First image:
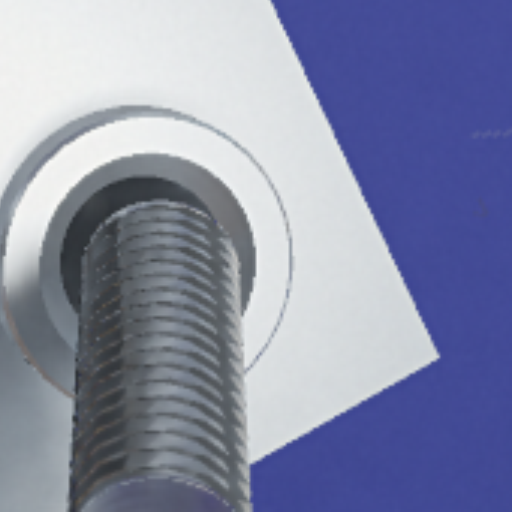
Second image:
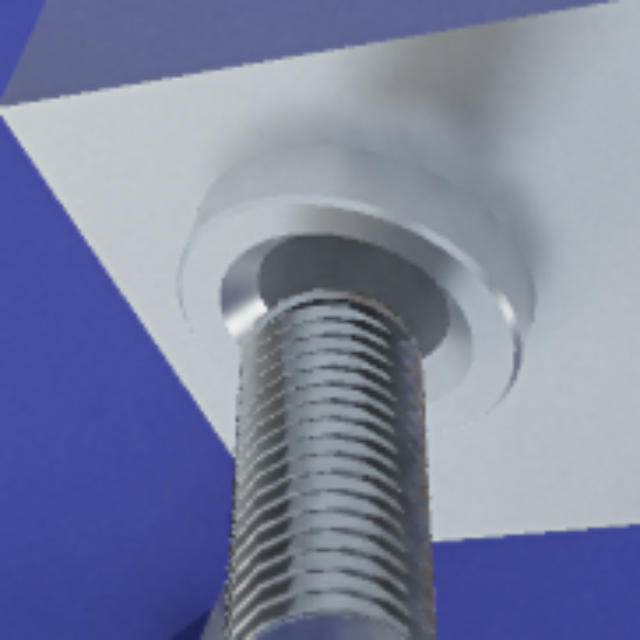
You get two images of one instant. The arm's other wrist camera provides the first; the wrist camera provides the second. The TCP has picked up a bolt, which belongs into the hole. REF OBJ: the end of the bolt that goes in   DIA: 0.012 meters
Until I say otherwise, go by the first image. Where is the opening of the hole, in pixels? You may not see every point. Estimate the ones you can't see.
[148, 264]

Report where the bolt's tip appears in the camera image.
[160, 267]

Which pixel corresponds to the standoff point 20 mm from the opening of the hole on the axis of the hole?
[217, 312]

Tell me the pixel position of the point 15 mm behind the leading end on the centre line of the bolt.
[160, 379]

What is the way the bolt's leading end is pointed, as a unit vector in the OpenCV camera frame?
[0.04, -0.31, 0.95]

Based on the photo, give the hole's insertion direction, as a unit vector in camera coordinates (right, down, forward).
[-0.20, 0.05, 0.98]

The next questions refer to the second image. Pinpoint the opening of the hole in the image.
[345, 324]

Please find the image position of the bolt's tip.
[331, 366]

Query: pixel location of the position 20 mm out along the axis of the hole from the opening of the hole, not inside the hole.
[264, 579]

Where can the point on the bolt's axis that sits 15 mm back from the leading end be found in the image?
[330, 497]

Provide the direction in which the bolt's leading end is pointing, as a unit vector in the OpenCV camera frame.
[0.04, -0.31, 0.95]

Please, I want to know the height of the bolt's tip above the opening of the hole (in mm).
3.3 mm

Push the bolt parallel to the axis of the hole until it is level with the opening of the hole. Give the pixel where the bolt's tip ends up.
[343, 327]

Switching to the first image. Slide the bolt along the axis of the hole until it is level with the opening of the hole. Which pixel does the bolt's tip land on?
[150, 260]

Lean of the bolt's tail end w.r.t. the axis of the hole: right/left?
left

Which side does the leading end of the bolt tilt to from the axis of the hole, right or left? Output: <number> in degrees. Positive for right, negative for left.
13.1

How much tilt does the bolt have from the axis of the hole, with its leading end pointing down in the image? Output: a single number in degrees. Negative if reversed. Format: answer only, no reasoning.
-20.8

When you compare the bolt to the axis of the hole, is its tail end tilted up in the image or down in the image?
down

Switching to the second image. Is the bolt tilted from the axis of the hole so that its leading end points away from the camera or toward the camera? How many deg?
away, 23.4°

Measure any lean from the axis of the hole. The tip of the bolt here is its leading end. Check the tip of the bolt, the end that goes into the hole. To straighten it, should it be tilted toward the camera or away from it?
Toward the camera
